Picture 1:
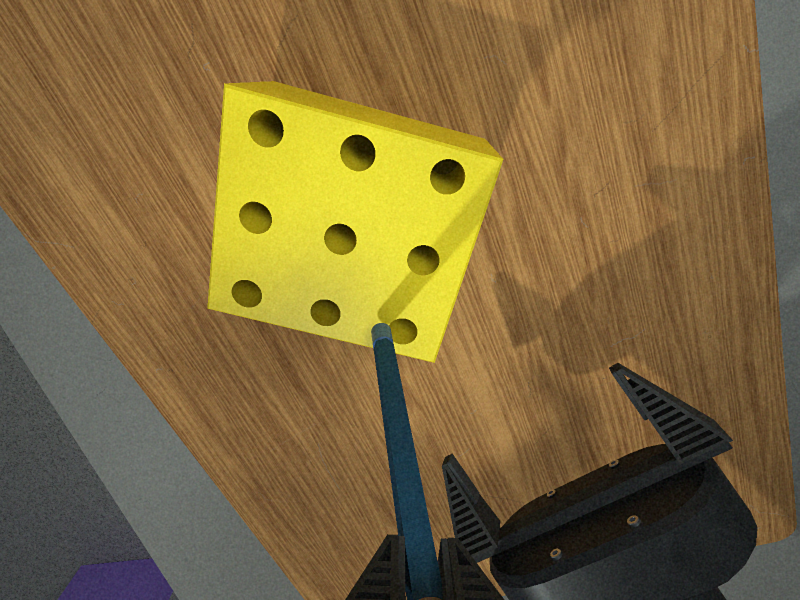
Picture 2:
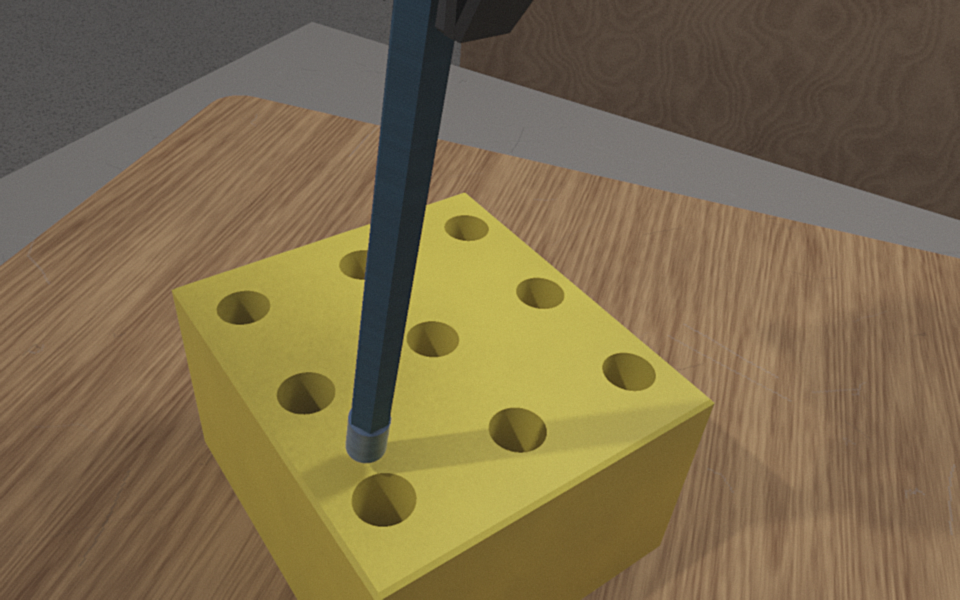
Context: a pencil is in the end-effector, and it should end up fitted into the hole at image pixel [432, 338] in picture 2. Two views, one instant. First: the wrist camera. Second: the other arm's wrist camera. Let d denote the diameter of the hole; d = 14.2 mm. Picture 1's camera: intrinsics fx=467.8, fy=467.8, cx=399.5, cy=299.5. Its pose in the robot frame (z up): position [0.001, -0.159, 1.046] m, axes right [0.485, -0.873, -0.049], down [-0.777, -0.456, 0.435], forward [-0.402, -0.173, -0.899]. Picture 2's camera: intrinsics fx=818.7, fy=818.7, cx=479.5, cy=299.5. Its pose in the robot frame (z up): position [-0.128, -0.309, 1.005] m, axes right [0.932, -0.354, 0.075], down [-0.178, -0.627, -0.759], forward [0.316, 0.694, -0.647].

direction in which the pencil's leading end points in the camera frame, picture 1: [-0.12, -0.48, 0.87]

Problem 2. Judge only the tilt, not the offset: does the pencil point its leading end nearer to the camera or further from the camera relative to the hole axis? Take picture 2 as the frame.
further

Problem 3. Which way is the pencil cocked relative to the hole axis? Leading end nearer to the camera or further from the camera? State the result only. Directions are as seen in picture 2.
further

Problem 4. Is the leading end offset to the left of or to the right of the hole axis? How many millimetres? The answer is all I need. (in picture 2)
15.7 mm left
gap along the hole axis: 5.9 mm
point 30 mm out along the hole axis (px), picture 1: (327, 265)

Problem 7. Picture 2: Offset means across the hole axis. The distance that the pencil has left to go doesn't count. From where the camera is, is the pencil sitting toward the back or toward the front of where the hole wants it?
front

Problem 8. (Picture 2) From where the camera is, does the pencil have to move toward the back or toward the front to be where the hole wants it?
back
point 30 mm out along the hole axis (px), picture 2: (437, 248)
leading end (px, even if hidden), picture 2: (365, 447)
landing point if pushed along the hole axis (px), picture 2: (366, 464)
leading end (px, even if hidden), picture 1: (380, 330)
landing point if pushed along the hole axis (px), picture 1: (381, 323)
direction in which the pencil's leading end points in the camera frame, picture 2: [-0.17, 0.64, 0.75]
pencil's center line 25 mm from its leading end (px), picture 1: (386, 362)
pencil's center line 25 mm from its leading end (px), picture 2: (374, 383)
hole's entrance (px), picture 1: (340, 239)

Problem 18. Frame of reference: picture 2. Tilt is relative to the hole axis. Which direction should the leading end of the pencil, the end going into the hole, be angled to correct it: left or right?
right
